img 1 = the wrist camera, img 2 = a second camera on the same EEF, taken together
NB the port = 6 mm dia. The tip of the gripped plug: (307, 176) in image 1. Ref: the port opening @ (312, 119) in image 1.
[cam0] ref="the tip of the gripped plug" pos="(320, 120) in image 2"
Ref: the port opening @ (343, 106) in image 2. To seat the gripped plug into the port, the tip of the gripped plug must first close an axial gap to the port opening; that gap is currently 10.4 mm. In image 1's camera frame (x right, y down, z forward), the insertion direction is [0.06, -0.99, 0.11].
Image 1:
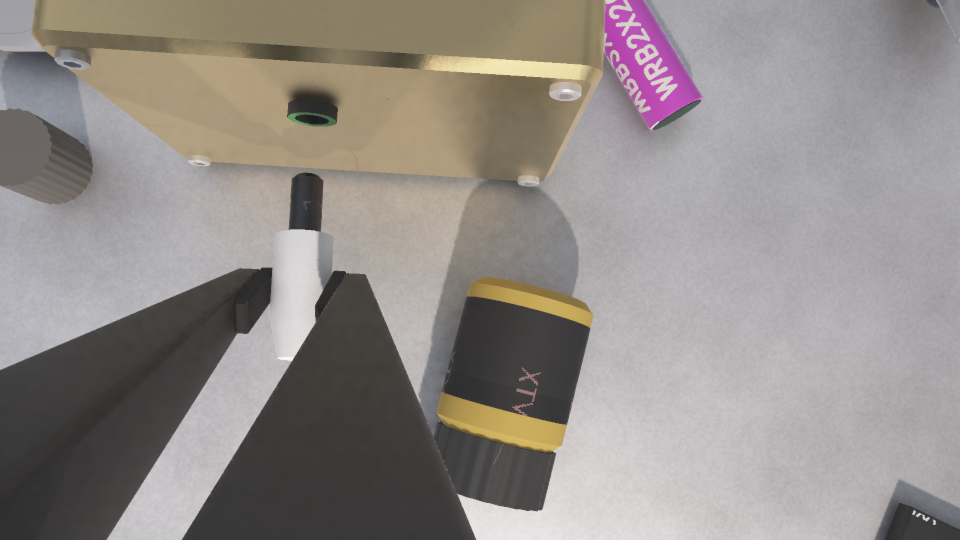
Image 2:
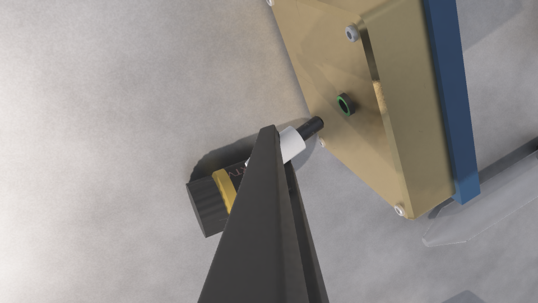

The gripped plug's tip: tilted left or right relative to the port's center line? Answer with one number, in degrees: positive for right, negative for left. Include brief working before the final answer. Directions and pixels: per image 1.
Tip at (307, 176)
20 mm back along its center line: (301, 288)
If it were straight, that would be at (298, 289)
The difference has a component of 2.8 px right
At about 5.96 px/mm, that's 2.8 / 5.96 = 0.5 mm
Its tail end leans asin(0.5 / 20) = 1° that way, so its tip points left
So: -1
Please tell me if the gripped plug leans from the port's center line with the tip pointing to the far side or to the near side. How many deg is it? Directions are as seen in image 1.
Far side, 6 deg
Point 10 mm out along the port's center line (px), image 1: (307, 174)
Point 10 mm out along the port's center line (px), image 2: (320, 119)
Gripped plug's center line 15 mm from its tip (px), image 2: (288, 143)
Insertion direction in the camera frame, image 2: [0.86, -0.49, 0.14]
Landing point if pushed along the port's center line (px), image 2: (344, 107)
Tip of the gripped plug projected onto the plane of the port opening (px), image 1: (312, 118)
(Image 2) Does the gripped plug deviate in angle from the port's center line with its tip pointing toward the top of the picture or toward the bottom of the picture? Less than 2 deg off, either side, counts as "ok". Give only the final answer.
Up
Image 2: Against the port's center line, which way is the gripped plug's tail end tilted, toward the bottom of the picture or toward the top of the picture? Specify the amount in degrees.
Down, 5 deg
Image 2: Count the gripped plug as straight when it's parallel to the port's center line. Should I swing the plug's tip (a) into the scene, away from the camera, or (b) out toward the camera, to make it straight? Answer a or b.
b
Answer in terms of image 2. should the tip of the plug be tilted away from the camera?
no
